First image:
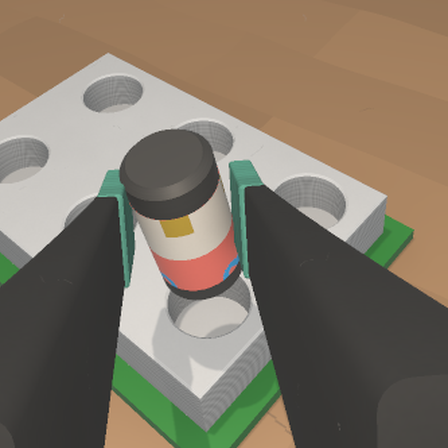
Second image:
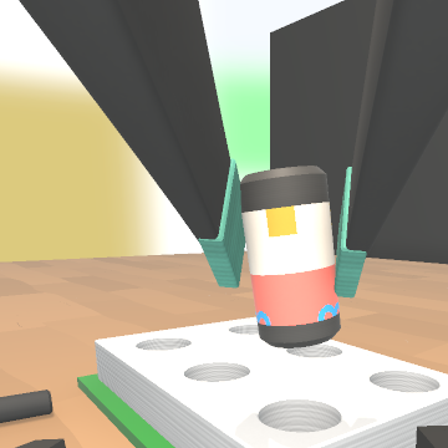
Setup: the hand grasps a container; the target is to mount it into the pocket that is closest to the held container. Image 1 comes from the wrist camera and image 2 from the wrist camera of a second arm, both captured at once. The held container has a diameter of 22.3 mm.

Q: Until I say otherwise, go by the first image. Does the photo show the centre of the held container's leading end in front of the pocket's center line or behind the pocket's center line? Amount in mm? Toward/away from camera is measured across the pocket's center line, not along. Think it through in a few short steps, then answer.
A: The first image: lower end at [204, 267], pocket at [208, 298]
The second image: lower end at [300, 337], pocket at [299, 412]
Let g be the gap along the axis, d the offset away from the first image's camera, and s the offset to the right in the first image
s ≈ 0.0 mm
In the first image it looks 8.1 mm out along the axis: 0.58 g + 0.82 d = 8.1
In the second image it looks 20.1 mm out along the axis: 0.92 g + 0.4 d - 0.01 s = 20.1
Solving: g = 25.3 mm, d = -8.1 mm
Final answer: in front, 8.1 mm
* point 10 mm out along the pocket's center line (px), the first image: [205, 278]
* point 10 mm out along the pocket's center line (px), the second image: [300, 381]
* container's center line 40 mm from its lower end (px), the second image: [282, 185]
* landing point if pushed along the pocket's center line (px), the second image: [299, 424]
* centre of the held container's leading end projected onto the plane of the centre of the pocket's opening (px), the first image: [211, 322]
